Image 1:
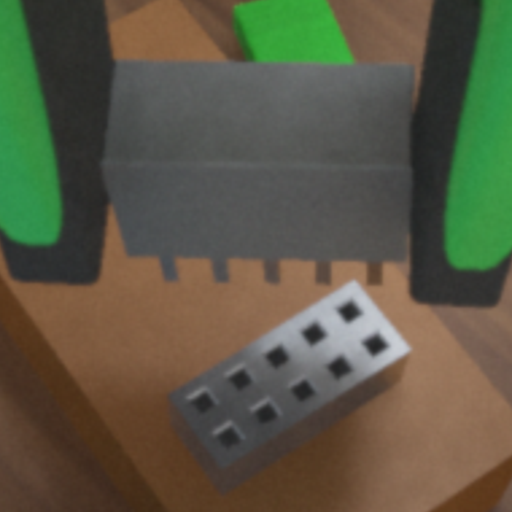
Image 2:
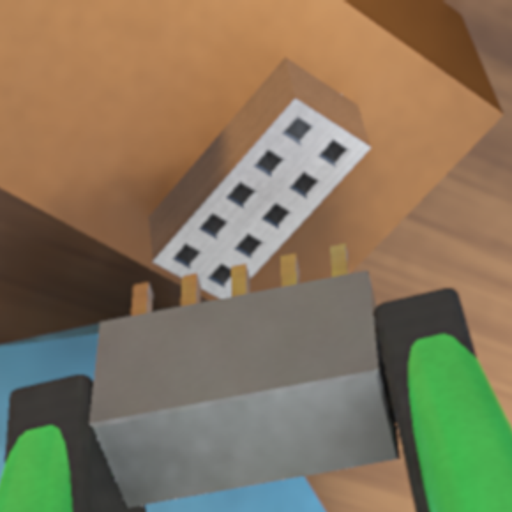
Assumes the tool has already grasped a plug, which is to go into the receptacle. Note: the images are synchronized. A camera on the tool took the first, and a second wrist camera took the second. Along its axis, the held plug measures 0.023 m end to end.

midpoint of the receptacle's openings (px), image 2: (259, 205)
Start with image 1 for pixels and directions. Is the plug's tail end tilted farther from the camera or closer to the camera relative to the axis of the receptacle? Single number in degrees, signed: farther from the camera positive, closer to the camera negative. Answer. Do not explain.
2
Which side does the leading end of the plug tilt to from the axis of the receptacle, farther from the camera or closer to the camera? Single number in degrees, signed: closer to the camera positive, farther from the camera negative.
2
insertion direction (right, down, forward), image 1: [-0.06, 0.37, 0.93]
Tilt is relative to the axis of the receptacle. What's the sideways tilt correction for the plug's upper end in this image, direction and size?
Right, 6°
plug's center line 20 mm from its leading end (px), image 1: (261, 132)
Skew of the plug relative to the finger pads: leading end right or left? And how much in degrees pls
right, 4°
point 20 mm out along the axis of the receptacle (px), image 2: (281, 317)
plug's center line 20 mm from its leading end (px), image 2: (247, 422)
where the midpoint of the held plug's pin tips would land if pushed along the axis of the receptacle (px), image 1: (268, 339)
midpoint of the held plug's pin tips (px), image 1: (274, 255)
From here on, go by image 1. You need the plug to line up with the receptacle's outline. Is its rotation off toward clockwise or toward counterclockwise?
It's off toward clockwise.
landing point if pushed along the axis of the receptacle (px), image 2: (228, 183)
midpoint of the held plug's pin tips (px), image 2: (246, 290)
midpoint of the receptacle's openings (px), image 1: (290, 371)
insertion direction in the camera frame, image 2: [-0.14, -0.68, 0.72]
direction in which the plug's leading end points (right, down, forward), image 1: [0.03, 0.41, 0.91]
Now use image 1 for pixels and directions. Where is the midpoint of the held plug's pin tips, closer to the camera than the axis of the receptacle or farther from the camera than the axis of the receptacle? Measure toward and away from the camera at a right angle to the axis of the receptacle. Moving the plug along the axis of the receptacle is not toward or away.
farther
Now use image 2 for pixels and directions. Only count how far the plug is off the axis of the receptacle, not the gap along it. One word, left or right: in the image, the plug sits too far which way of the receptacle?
left
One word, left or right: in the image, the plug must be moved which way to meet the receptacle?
right
